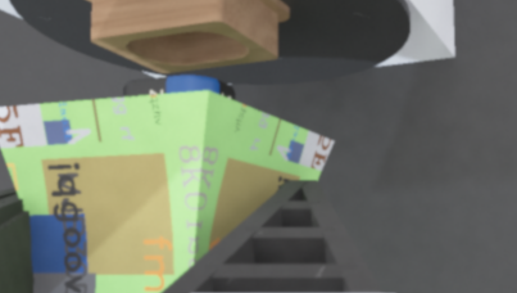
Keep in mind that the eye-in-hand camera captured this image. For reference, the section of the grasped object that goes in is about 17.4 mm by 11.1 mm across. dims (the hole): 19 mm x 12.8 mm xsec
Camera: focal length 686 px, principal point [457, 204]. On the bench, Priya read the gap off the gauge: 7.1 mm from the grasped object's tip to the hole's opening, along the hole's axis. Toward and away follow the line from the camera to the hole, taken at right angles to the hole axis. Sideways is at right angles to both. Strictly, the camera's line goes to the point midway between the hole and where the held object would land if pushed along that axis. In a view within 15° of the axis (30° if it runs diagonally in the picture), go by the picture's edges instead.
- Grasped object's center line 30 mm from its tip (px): [173, 269]
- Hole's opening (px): [188, 49]
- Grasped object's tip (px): [180, 86]
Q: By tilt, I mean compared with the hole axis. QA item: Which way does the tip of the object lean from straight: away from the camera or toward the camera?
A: The tip leans 2.7° toward the camera.
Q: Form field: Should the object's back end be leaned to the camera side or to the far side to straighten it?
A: The back end should be leaned 2.7° to the camera side.
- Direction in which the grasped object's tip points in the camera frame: [0.00, -1.00, 0.09]
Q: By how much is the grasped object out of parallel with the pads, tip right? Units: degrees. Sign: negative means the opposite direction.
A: 0.0
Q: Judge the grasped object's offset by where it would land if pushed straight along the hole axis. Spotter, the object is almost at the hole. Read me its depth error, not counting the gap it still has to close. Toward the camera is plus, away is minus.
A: +2.1 mm
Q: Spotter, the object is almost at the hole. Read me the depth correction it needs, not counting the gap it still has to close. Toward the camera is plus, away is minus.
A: -2.1 mm
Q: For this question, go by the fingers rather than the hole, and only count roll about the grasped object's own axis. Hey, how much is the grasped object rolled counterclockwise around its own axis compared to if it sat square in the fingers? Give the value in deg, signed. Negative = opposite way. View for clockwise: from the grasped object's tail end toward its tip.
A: +15.6
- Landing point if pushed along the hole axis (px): [181, 44]
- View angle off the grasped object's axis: 76.0°
